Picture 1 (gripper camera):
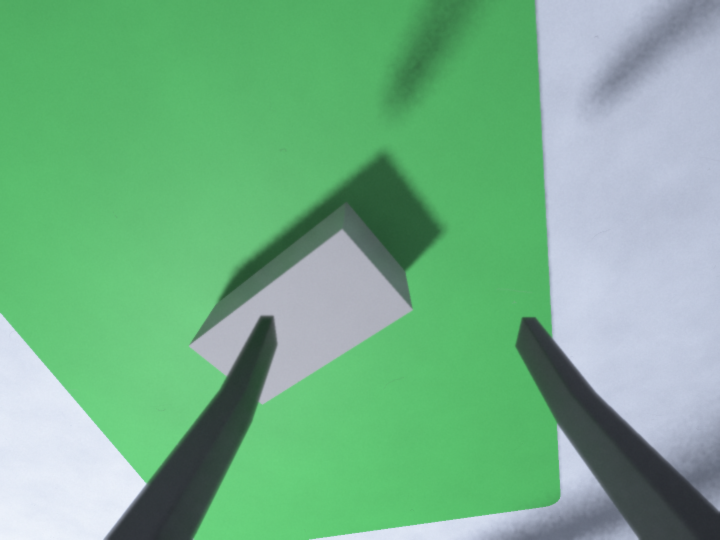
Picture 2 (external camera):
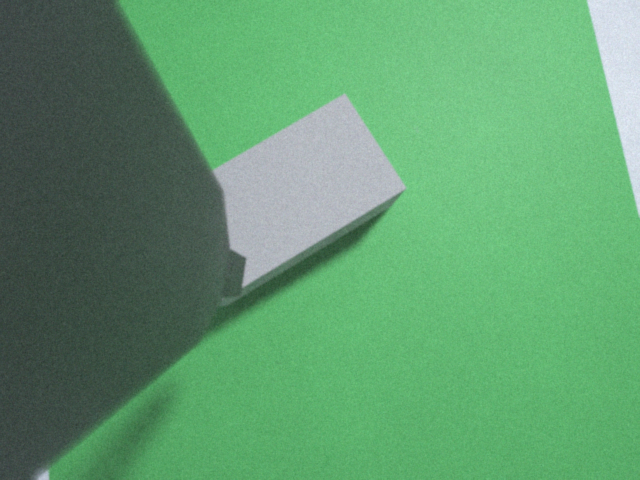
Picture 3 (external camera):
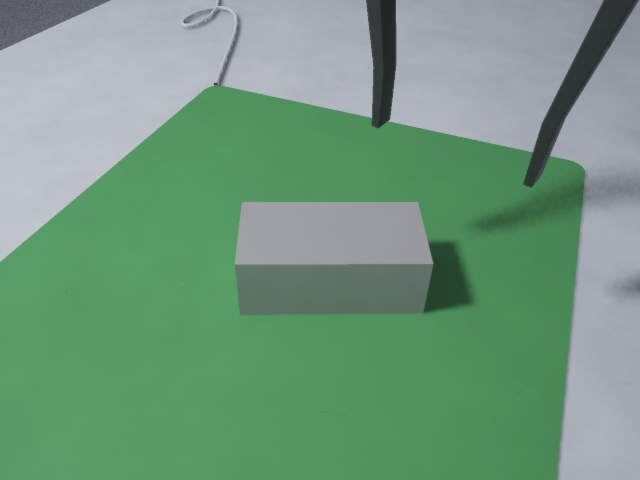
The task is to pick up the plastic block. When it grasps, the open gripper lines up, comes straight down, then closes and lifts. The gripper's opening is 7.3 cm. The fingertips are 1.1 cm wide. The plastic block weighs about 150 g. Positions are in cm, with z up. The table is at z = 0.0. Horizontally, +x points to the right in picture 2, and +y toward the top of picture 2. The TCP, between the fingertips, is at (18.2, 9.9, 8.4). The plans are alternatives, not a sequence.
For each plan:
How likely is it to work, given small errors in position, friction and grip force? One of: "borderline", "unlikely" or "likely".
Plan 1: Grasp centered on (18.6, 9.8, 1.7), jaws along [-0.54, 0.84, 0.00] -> borderline
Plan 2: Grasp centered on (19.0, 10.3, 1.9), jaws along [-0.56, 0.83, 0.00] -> likely
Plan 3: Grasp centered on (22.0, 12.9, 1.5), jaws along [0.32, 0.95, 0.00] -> unlikely
